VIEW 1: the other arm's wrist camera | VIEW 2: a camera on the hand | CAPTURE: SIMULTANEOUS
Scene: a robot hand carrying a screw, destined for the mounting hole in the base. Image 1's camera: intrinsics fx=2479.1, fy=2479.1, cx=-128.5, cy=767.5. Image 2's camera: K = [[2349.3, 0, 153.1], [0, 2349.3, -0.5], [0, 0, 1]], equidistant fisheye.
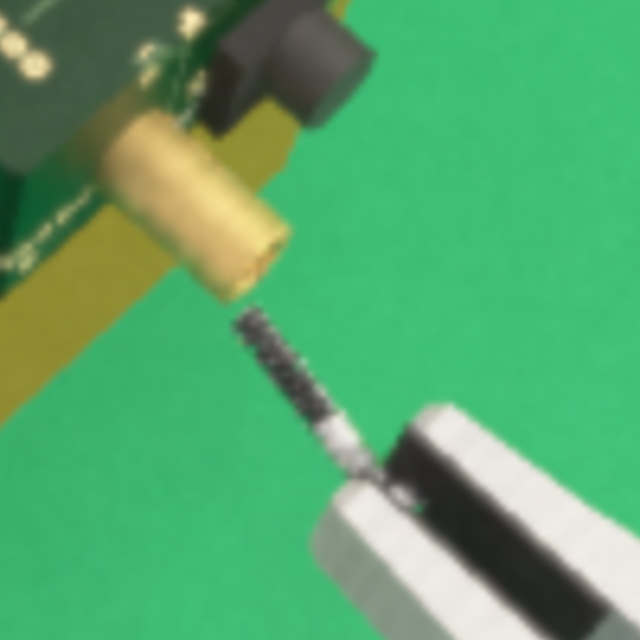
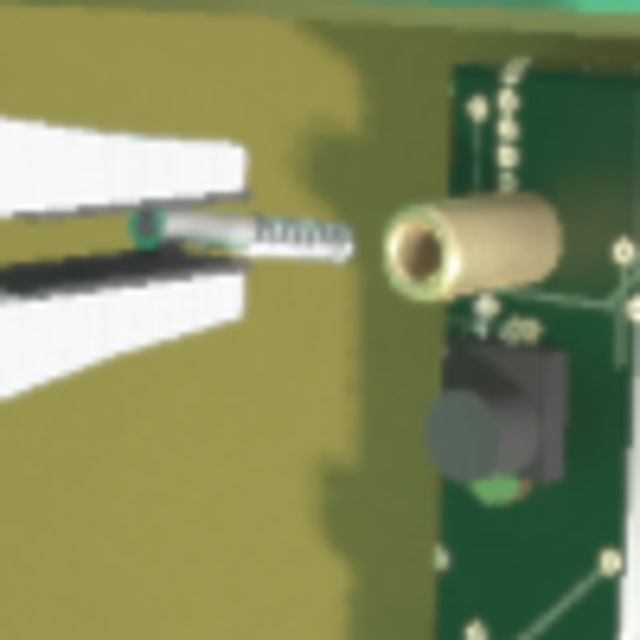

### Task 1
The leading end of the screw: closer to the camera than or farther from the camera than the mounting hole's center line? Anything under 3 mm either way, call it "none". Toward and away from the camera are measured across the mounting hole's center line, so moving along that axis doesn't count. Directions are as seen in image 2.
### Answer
Farther
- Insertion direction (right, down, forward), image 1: [-0.70, -0.69, 0.17]
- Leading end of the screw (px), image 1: [243, 316]
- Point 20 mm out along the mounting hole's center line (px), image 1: [455, 445]
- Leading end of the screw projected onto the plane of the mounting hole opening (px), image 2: [343, 242]
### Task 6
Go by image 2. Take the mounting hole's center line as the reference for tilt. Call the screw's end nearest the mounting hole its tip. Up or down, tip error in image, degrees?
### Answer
Down 9°
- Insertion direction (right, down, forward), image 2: [0.72, -0.01, 0.70]
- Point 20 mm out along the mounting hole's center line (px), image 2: [236, 278]
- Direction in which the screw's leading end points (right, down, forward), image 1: [-0.58, -0.80, 0.14]
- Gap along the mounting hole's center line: 0.04 cm
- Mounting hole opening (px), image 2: [416, 252]
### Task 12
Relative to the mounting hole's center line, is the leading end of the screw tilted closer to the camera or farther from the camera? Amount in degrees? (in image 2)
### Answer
Closer, 2 deg
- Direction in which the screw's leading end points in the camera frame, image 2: [0.75, 0.14, 0.65]
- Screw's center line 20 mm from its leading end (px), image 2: [150, 223]
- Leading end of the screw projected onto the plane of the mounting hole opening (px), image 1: [240, 312]
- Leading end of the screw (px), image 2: [340, 243]
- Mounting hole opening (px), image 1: [258, 267]
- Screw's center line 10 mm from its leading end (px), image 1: [321, 416]
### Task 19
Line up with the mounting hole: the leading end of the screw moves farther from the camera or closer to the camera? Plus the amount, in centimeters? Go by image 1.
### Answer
Closer, 0.66 cm
